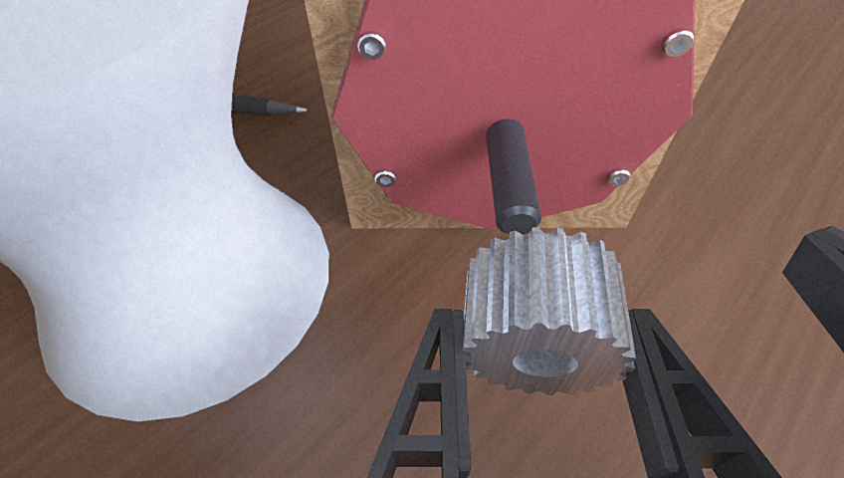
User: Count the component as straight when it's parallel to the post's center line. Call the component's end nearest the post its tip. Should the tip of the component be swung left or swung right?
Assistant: It should be swung left.
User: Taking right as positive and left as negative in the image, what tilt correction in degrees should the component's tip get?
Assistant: -6°
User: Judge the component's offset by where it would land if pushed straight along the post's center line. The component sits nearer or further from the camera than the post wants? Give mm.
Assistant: Nearer, 4 mm.
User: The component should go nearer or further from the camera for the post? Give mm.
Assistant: Further, 4 mm.
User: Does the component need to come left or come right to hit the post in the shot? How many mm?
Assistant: Left, 3 mm
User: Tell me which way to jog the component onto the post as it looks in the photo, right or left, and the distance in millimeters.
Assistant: Left, 3 millimeters
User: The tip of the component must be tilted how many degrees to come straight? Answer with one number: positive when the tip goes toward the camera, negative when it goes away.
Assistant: +2°
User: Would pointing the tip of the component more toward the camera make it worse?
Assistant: No
